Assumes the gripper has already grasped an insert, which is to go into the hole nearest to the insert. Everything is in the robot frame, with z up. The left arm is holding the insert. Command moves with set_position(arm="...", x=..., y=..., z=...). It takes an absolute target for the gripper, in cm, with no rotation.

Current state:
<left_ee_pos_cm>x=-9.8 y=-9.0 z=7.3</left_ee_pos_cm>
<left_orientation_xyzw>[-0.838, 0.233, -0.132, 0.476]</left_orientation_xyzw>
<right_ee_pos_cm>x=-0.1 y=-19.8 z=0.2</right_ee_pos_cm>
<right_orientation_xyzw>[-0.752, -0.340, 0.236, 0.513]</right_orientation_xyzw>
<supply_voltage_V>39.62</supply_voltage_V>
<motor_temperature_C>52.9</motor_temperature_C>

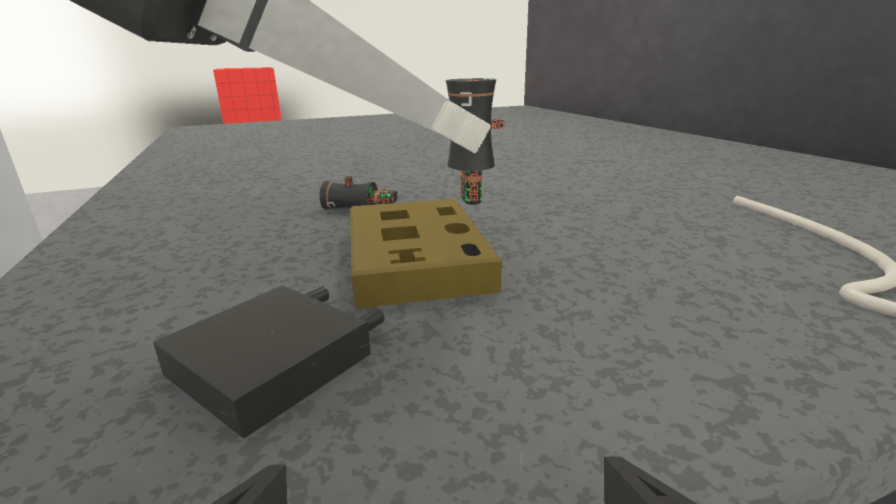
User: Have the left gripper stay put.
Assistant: set_position(arm="left", x=-9.8, y=-9.0, z=7.3)
